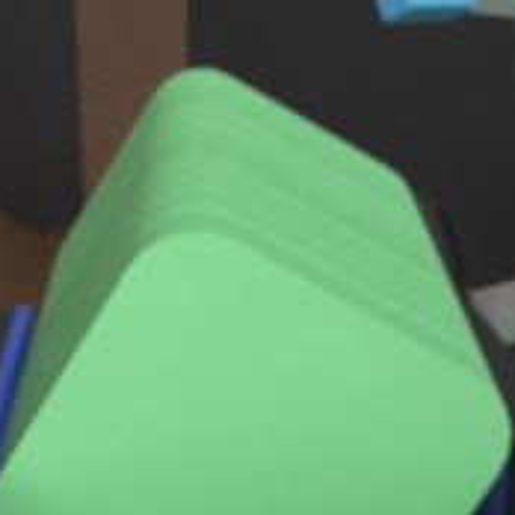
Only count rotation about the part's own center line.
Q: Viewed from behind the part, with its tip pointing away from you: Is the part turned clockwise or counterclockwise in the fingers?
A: Clockwise
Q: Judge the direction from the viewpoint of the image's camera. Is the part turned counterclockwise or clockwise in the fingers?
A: Clockwise
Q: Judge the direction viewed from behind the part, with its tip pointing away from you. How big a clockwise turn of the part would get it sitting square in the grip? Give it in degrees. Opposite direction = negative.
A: -31
